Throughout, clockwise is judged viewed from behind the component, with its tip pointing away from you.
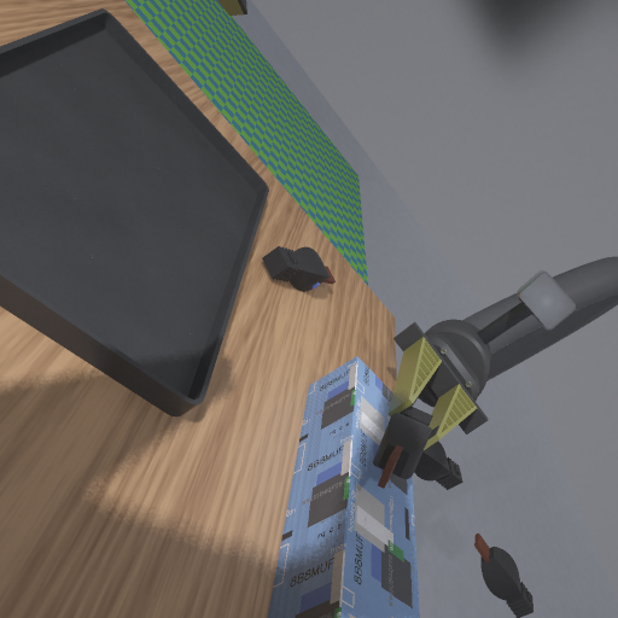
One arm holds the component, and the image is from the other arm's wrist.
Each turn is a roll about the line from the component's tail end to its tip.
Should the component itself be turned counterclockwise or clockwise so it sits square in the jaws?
counterclockwise
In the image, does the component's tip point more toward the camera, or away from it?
toward
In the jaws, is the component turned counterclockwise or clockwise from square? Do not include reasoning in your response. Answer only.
clockwise
